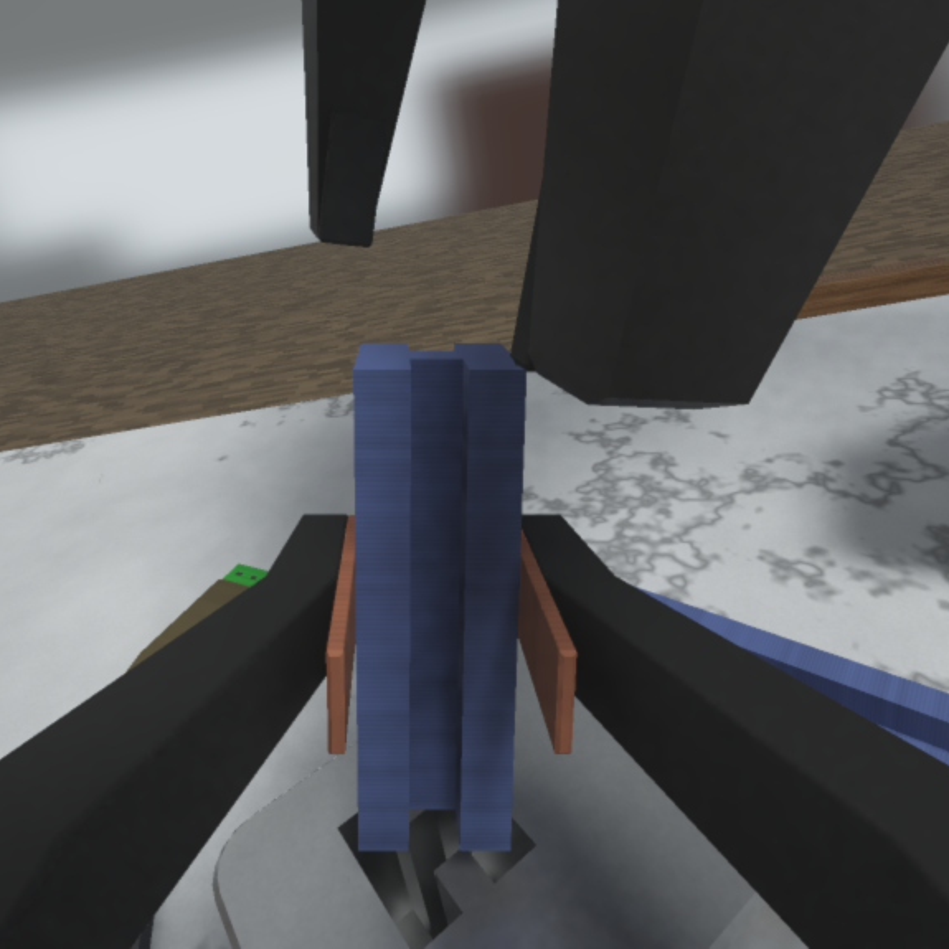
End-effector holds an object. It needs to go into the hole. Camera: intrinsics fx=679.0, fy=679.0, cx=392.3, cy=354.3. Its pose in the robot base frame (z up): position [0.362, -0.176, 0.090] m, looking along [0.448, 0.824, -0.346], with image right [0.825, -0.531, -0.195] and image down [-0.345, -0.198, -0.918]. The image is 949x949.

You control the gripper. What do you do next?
Swing the object's back end 13.0° left and 8.8° toward the camera, pivoting on its tip. Turn it 31.7° counterclockwise, as seen from its back end. Move the object 1 mm left and 2 mm toward the camera. Then push it straight in.
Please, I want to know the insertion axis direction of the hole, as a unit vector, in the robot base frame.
[0.00, 0.00, -1.00]
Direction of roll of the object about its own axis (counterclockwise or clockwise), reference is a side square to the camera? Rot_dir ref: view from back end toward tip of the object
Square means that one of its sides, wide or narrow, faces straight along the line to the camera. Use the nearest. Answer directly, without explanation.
Counterclockwise
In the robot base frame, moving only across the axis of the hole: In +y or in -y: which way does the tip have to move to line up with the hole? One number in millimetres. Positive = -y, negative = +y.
1
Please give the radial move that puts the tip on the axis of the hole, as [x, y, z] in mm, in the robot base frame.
[-1.8, -1.1, 0.0]
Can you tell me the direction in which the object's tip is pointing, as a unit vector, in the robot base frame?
[-0.26, -0.06, -0.96]
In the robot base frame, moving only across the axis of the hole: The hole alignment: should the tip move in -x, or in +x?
-x
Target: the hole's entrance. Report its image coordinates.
(432, 836)
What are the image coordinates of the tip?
(430, 790)
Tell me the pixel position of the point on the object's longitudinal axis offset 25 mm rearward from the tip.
(431, 629)
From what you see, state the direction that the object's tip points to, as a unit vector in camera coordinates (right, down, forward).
[0.00, 0.99, 0.17]
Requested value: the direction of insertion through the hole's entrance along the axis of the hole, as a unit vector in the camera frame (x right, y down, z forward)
[0.20, 0.92, 0.35]
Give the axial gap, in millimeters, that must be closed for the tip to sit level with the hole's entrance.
7 mm
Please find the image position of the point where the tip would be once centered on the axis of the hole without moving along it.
(424, 804)
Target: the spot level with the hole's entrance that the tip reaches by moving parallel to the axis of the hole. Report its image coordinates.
(438, 821)
